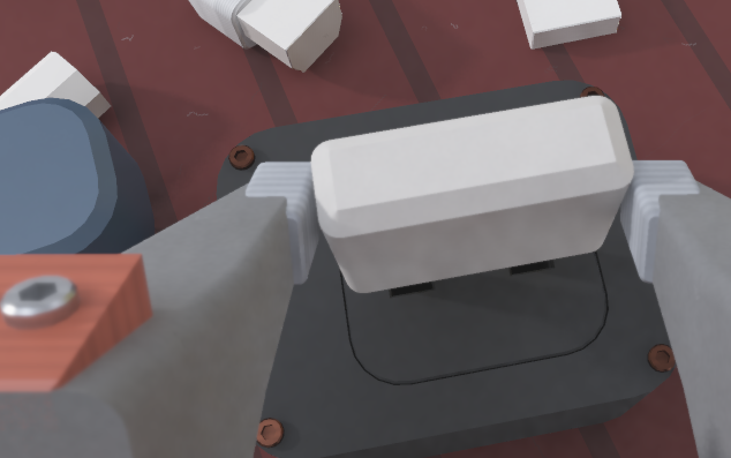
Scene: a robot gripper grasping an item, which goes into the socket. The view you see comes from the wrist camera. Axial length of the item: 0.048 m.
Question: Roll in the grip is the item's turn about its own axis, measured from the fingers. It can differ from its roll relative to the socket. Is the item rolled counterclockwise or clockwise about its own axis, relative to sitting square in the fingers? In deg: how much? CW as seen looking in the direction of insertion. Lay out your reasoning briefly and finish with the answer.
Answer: Across its leading end, its midline runs from (393, 277) to (547, 249)
Square in the fingers, that would run from (392, 263) to (549, 262)
So it's rolled about 10° counterclockwise
Answer: 10° counterclockwise
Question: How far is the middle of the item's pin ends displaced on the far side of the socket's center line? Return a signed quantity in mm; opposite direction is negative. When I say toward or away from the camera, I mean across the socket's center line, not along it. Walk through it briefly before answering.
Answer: Leading end at (471, 263), socket at (470, 267)
Gap along the axis ≈ 1.2 mm
Pushed straight in, it lands at (471, 265)
Its miss has a component of 2.3 px away from the camera
Scale that way ≈ 5.32 px/mm
Offset = 2.3 / 5.32 = 0.4 mm
Answer: +0.4
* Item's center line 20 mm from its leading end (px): (471, 227)
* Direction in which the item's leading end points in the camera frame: [0.00, 0.38, 0.93]
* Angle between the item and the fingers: 47°
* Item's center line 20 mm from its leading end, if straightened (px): (471, 227)
